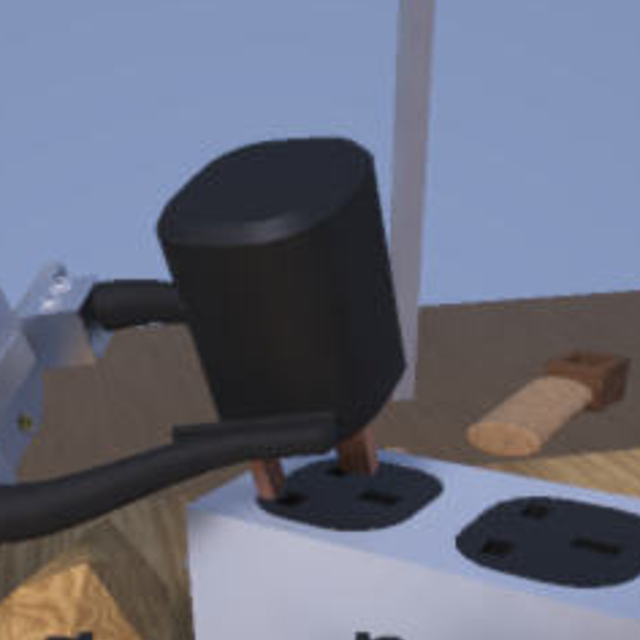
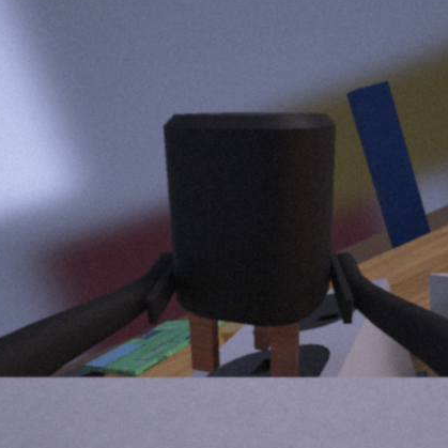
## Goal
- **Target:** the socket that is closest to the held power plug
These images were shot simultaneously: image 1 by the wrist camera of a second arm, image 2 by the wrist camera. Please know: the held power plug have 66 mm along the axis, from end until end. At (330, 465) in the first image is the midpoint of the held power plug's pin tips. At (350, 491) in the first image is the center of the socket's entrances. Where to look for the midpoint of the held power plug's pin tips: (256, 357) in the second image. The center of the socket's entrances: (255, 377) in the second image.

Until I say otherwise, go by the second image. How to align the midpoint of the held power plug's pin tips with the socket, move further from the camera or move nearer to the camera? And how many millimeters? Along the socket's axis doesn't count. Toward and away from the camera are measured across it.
4.9 mm further

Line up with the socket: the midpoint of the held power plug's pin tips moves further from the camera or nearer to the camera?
Further

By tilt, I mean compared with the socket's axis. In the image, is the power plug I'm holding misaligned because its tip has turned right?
No

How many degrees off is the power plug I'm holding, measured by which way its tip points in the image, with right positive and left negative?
-16°

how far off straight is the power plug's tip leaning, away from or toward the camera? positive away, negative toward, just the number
+13°

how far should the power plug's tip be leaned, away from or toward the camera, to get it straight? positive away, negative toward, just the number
-13°

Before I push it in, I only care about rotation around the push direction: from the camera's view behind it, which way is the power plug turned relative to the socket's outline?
Counterclockwise
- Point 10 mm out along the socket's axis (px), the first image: (351, 450)
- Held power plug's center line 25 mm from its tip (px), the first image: (307, 372)
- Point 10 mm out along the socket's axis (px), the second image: (244, 346)
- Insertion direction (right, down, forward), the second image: [0.32, 0.94, 0.15]
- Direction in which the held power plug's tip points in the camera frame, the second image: [0.00, 0.95, 0.31]
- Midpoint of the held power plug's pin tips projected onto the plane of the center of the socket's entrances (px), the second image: (265, 380)
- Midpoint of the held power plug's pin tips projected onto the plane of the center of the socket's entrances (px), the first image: (330, 495)

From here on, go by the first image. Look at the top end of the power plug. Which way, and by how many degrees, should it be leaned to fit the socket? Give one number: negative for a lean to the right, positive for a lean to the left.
-11°

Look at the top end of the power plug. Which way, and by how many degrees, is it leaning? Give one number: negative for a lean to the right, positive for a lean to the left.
+11°

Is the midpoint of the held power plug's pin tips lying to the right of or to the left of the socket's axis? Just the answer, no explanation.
Left

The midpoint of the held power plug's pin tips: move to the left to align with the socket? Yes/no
No
